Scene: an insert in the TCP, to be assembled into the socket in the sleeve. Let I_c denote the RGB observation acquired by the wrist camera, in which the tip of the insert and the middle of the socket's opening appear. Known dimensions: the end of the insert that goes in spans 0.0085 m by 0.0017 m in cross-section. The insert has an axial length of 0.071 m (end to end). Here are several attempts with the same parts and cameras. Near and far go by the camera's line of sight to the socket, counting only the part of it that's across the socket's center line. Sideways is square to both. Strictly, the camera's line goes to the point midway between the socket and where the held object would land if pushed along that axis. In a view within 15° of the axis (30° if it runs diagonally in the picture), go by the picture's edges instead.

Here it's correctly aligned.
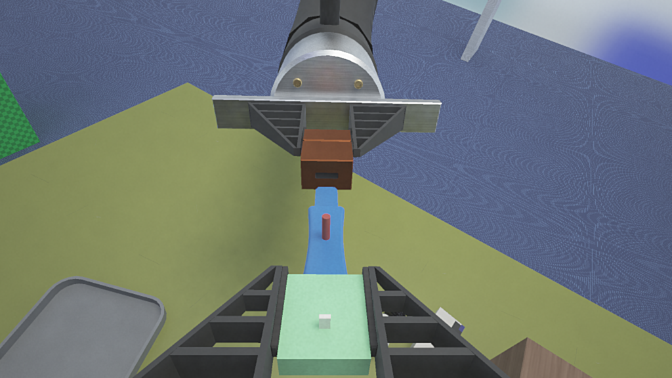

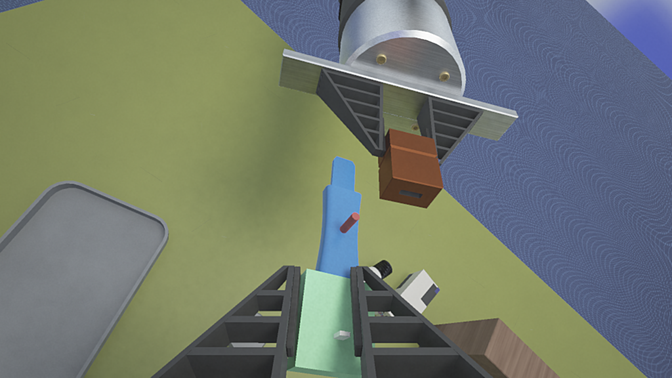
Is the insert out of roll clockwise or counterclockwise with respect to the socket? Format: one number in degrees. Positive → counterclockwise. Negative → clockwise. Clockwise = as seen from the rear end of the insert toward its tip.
-9
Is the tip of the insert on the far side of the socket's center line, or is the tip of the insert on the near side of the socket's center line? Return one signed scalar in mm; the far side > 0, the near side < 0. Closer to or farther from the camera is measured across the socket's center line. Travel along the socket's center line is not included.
-21.8
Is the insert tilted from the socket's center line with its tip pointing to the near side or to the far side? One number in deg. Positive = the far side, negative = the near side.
-2
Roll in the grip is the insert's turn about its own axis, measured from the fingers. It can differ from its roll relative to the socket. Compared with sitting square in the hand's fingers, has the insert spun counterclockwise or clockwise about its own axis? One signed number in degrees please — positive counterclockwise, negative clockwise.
-22
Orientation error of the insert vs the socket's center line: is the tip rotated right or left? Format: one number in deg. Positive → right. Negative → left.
1
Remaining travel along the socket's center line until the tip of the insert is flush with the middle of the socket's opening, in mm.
0.2 mm

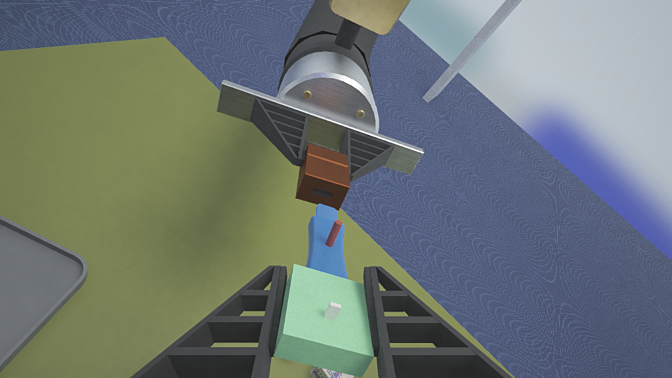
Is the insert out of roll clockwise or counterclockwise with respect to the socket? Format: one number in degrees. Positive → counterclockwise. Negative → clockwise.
0
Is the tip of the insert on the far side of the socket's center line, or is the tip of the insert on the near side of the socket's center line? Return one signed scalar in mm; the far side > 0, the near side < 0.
-5.2
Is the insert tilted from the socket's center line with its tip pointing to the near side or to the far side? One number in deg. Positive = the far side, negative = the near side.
11
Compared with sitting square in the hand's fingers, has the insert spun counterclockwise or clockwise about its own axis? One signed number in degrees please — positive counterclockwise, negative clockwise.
-19
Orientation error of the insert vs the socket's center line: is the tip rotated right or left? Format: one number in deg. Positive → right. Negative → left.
0
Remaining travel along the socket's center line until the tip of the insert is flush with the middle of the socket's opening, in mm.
17.2 mm

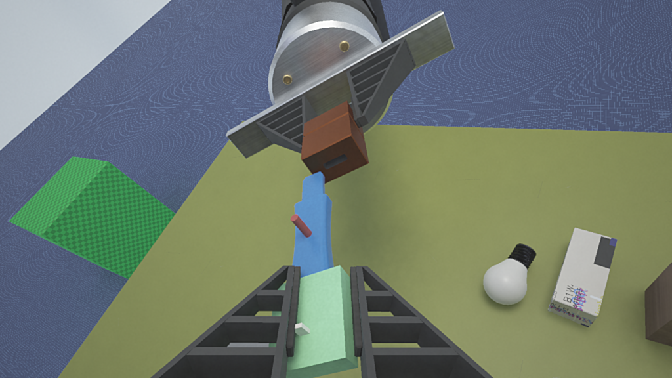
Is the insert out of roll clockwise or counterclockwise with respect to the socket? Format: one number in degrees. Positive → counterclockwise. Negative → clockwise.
-3
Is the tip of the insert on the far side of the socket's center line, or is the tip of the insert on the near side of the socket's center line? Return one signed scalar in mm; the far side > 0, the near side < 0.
5.3
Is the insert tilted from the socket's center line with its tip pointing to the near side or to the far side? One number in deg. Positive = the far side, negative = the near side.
-4
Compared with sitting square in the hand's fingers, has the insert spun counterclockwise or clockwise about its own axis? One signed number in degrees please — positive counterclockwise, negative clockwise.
27
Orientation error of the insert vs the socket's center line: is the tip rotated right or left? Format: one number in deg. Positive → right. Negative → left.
-1
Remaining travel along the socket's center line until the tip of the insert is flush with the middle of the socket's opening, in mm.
1.7 mm

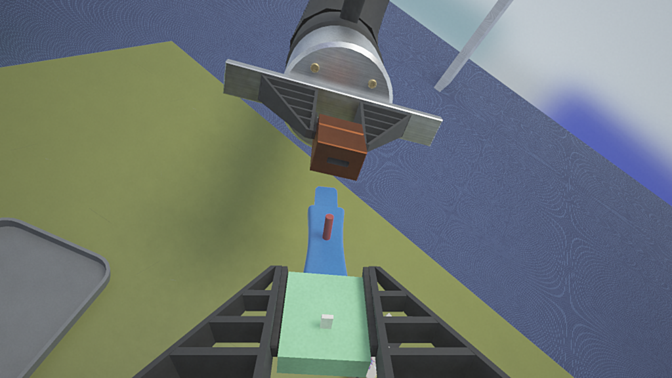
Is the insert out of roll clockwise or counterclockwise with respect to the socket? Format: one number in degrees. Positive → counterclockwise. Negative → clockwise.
8
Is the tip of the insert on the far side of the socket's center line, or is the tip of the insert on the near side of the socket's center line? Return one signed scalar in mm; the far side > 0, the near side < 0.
2.9
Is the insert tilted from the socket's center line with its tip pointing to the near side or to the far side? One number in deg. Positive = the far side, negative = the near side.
0
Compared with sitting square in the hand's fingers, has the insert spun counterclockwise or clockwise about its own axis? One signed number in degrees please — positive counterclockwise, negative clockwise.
-6
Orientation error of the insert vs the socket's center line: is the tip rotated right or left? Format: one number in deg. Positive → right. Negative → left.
0
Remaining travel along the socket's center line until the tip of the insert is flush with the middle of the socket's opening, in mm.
15.5 mm

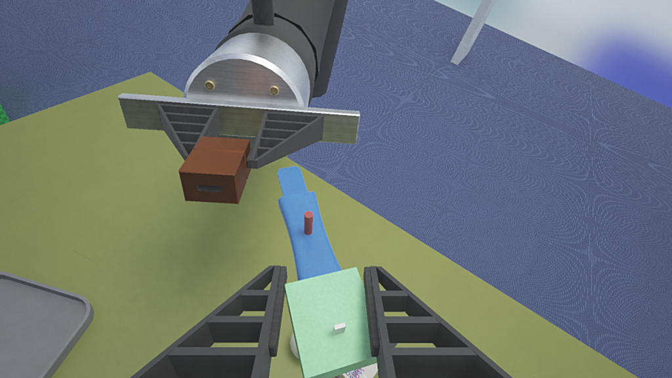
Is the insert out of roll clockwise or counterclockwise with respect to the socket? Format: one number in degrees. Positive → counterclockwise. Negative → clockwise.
2
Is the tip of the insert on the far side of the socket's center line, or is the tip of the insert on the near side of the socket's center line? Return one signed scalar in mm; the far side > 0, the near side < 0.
-23.9
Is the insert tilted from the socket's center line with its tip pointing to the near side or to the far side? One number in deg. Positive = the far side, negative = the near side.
-5
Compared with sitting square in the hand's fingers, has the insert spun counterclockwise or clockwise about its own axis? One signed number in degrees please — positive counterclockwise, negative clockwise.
-3
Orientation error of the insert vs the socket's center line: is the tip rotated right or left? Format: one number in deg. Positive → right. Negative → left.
-20
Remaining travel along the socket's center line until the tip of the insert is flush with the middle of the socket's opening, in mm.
3.6 mm

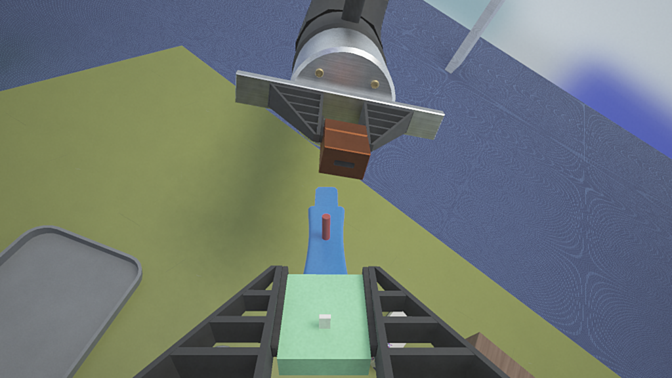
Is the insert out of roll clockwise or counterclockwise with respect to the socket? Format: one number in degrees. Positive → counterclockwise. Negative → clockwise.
10
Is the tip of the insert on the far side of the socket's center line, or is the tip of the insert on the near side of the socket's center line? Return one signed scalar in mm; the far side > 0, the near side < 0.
-4.7
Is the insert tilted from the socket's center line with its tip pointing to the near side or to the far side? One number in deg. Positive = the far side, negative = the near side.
2
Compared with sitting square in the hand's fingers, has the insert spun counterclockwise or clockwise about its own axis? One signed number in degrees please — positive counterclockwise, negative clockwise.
0
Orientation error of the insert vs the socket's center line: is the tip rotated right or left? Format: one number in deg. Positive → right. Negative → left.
0
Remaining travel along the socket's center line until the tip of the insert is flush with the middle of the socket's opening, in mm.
25.1 mm

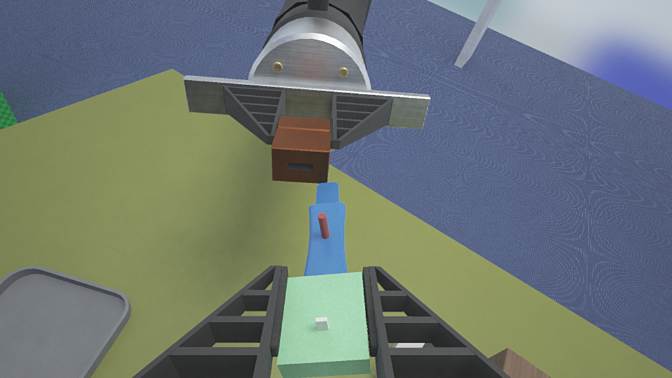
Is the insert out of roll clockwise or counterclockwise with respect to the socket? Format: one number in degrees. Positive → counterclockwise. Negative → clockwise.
11
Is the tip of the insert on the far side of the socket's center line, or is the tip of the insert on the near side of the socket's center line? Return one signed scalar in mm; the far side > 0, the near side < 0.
6.8
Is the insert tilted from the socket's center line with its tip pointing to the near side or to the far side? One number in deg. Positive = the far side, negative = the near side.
-3
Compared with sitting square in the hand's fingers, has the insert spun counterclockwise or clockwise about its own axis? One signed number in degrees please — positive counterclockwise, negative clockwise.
8
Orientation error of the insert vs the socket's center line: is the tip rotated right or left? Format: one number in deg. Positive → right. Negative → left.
0
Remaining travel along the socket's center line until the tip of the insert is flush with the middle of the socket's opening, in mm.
0.2 mm
